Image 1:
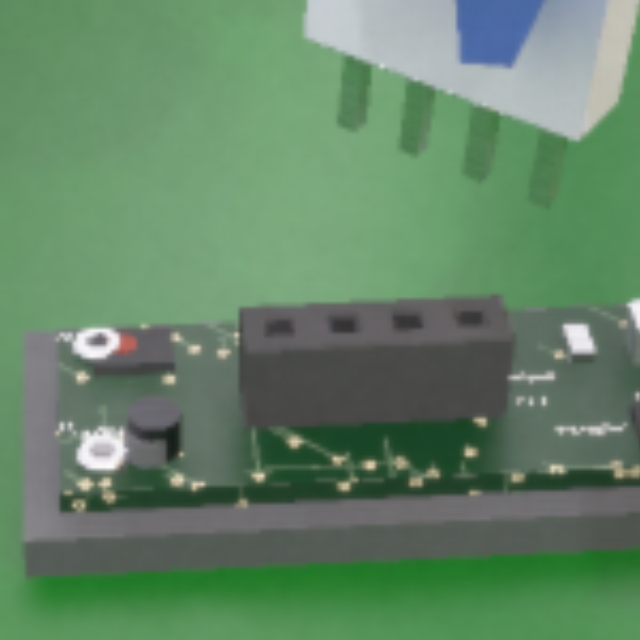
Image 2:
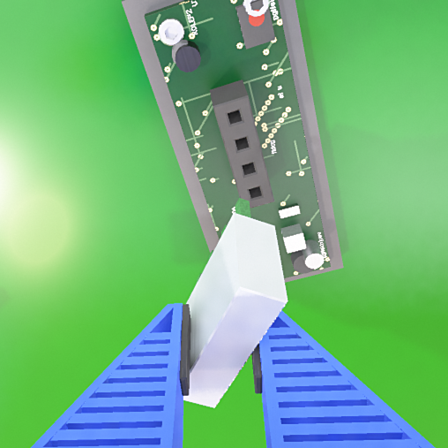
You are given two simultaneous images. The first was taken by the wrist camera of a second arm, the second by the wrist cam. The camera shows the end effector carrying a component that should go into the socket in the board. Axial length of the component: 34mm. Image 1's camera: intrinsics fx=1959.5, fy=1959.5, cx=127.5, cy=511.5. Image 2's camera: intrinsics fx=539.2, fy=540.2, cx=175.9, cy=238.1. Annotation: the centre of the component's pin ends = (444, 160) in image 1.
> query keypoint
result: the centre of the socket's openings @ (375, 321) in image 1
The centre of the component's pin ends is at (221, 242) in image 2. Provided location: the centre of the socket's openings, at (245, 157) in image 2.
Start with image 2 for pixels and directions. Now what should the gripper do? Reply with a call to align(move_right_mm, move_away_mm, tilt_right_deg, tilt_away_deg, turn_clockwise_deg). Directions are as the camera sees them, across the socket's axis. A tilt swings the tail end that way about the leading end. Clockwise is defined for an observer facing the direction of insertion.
align(10.4, -5.4, 4, -2, -38)
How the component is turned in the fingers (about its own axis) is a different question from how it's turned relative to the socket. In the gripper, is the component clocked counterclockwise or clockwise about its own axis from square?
Clockwise
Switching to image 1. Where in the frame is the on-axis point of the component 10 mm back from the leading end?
(455, 83)
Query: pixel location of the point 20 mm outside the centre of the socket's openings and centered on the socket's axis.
(385, 184)
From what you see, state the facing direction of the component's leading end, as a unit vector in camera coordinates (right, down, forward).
[0.00, 0.70, 0.72]
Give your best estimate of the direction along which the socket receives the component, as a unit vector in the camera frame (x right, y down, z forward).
[0.03, 0.74, 0.67]
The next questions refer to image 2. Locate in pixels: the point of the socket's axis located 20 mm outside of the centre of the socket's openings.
(255, 193)
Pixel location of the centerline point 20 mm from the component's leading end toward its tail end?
(223, 302)
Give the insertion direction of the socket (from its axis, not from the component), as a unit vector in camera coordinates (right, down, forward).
[-0.02, -0.57, 0.82]
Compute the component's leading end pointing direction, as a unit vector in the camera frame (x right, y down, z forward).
[0.04, -0.61, 0.79]
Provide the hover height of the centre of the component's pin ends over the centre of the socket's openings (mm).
29.7
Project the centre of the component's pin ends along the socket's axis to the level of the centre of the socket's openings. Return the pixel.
(212, 182)
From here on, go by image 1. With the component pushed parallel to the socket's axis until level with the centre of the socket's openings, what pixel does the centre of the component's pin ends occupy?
(425, 372)
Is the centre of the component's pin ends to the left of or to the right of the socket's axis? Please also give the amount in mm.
6.5 mm right
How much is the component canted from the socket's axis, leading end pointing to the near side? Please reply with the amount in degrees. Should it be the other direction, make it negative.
-4
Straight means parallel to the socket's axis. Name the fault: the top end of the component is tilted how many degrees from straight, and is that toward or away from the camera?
4 degrees toward the camera
